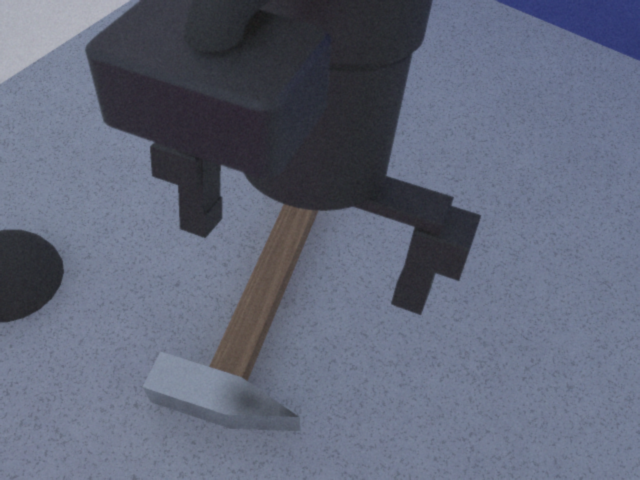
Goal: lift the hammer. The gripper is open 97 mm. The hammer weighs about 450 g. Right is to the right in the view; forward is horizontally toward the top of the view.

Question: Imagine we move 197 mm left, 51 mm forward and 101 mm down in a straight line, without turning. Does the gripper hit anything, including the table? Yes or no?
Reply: No
